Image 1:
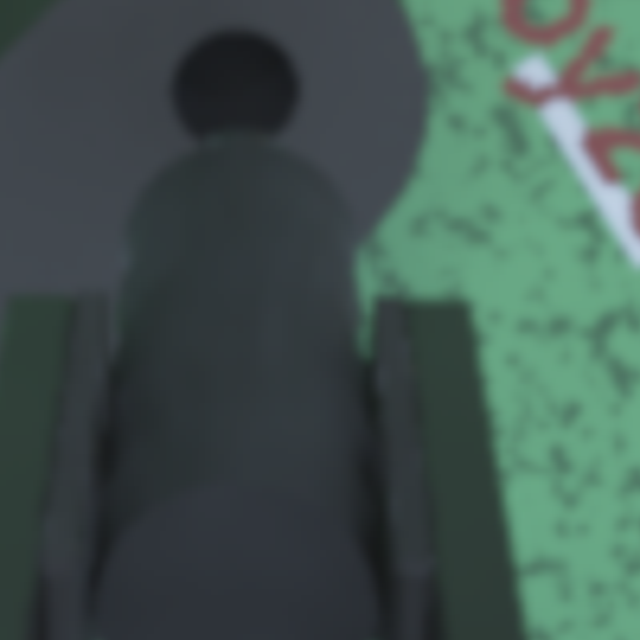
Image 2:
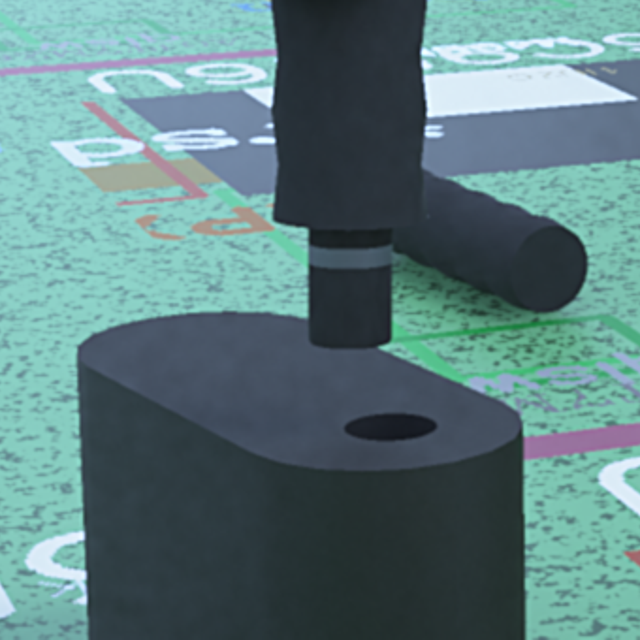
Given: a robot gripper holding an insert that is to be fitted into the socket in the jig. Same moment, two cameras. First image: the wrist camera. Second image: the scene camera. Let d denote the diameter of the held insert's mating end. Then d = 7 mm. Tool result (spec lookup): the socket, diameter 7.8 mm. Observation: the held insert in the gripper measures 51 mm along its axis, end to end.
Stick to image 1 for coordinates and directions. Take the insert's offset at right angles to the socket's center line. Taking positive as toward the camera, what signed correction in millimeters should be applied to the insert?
+3.2 mm

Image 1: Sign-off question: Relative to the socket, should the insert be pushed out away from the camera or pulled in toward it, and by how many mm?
In toward the camera, 3.2 mm

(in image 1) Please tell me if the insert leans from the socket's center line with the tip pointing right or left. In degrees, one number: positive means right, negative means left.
4.7

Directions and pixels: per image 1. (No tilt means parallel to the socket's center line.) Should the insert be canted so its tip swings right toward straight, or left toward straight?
Left
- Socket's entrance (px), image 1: (235, 90)
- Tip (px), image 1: (241, 185)
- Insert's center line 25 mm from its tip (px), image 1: (239, 361)
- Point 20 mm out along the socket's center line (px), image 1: (264, 210)
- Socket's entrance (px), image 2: (390, 427)
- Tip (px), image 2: (350, 341)
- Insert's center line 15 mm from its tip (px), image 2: (349, 162)
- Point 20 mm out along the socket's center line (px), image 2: (385, 192)
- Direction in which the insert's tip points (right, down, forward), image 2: [-0.01, 0.99, 0.11]
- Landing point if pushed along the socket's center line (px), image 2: (352, 424)
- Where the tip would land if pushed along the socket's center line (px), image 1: (232, 143)

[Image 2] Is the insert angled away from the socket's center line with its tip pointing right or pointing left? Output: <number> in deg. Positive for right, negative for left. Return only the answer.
-1.1

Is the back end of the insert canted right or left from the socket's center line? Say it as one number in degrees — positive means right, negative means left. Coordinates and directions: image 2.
1.1
